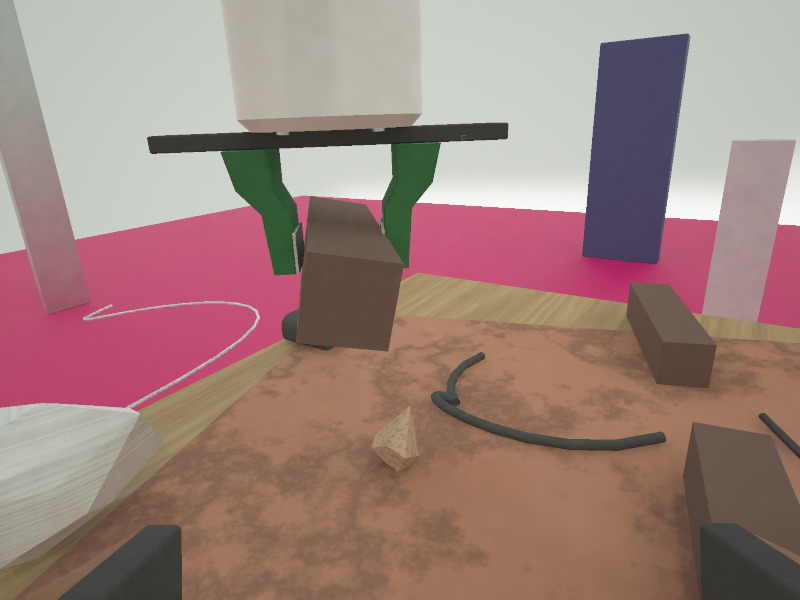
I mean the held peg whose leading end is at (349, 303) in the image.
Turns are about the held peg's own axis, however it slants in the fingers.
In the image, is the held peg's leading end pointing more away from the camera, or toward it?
toward
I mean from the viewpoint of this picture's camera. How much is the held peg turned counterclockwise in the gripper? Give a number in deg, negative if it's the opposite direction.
-12
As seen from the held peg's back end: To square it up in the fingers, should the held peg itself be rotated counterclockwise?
no
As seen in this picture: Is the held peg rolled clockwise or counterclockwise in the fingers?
clockwise
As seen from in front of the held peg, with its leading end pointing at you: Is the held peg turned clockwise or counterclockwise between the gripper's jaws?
clockwise
